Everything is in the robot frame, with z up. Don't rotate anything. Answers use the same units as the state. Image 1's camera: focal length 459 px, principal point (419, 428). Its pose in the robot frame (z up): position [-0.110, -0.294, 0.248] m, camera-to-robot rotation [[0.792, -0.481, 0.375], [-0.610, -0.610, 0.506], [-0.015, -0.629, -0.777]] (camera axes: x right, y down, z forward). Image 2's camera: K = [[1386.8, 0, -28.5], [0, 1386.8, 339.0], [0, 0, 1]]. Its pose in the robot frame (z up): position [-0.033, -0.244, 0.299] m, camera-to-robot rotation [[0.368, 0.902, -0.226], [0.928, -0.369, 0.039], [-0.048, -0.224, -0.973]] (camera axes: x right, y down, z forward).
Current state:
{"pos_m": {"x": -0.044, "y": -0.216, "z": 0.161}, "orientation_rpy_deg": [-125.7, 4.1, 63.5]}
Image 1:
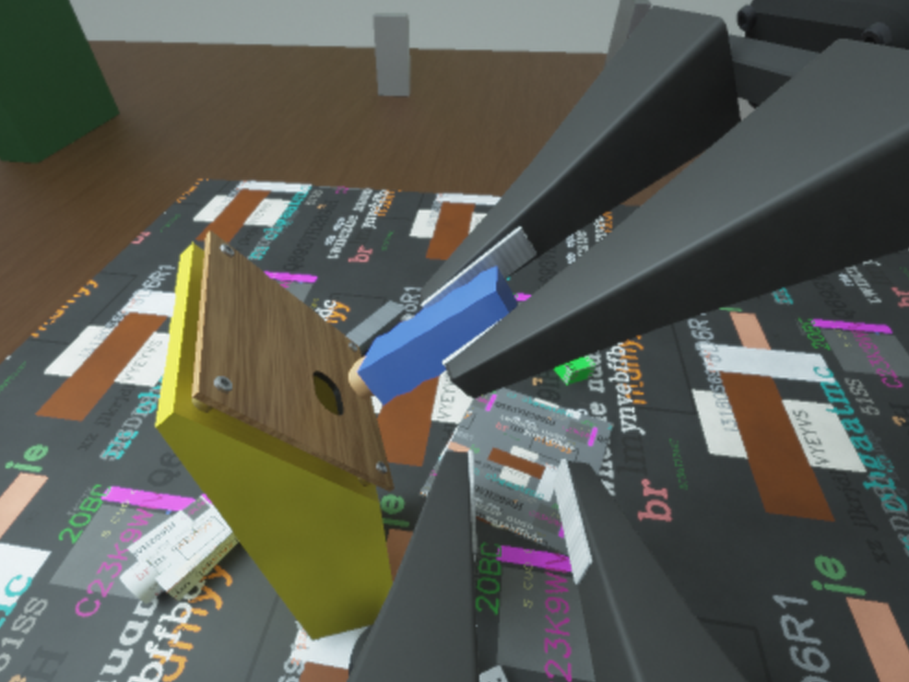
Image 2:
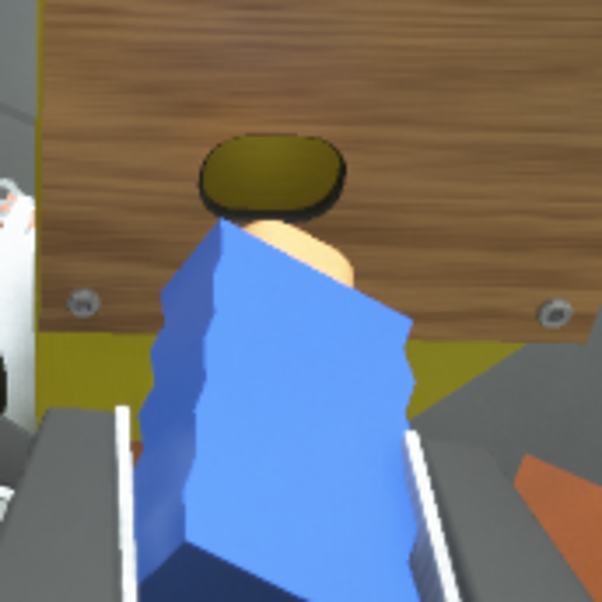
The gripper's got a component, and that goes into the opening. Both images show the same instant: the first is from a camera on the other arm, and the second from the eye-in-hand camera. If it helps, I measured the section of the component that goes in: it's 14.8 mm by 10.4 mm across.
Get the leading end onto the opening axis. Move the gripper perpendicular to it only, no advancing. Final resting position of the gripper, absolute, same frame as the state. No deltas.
{"x": -0.047, "y": -0.216, "z": 0.165}
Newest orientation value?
[-125.7, 4.1, 63.5]
